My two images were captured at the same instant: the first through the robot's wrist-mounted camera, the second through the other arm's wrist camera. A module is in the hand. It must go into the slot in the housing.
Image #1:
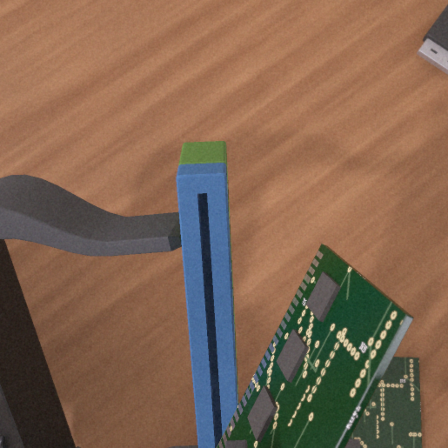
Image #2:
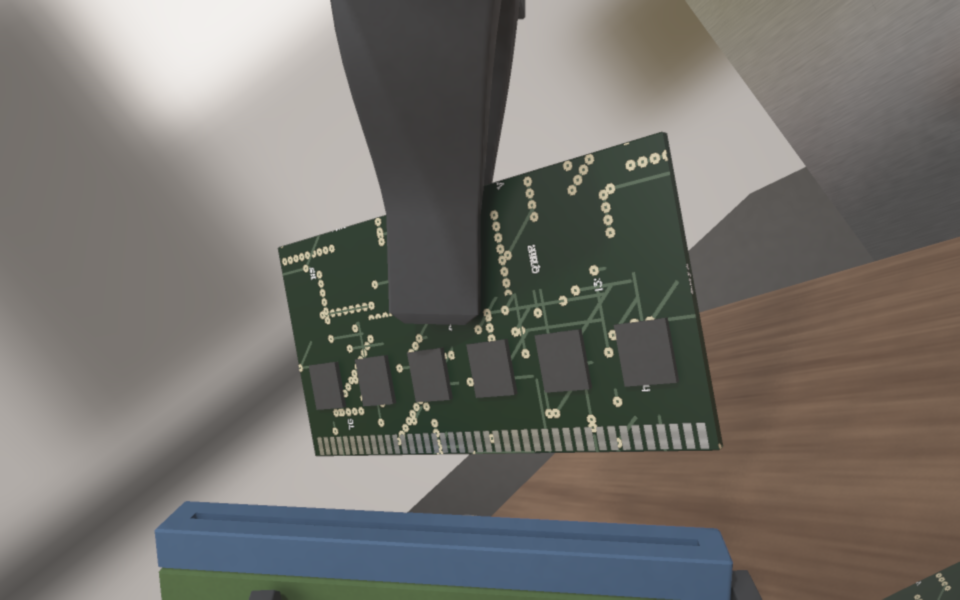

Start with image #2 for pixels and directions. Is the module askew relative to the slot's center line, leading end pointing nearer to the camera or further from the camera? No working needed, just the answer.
Nearer

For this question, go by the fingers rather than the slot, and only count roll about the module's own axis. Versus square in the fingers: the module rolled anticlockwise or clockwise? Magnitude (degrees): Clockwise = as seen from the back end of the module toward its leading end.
Clockwise, 30°

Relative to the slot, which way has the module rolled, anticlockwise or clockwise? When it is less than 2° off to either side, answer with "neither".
Clockwise

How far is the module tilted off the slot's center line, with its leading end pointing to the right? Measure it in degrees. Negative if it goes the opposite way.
10

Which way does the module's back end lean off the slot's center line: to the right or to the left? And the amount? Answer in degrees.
Left, 10°

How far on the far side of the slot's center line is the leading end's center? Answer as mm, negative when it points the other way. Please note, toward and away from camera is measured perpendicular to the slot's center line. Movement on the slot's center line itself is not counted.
5.2

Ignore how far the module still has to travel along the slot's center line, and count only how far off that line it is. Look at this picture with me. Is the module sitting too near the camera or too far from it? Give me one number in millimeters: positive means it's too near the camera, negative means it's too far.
-5.2 mm
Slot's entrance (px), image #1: (213, 356)
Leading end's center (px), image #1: (240, 407)
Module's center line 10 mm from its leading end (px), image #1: (248, 431)
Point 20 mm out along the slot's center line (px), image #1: (211, 413)
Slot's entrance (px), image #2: (436, 528)
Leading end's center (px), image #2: (478, 453)
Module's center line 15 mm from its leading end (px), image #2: (462, 368)
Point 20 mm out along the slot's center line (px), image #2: (434, 417)
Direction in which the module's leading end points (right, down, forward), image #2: [0.18, 0.98, 0.00]
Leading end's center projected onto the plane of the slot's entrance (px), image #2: (478, 513)
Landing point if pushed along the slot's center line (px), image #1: (239, 376)

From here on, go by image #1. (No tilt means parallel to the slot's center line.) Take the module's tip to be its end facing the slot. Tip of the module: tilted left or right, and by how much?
Left by 10°

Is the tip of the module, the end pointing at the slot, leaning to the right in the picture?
No
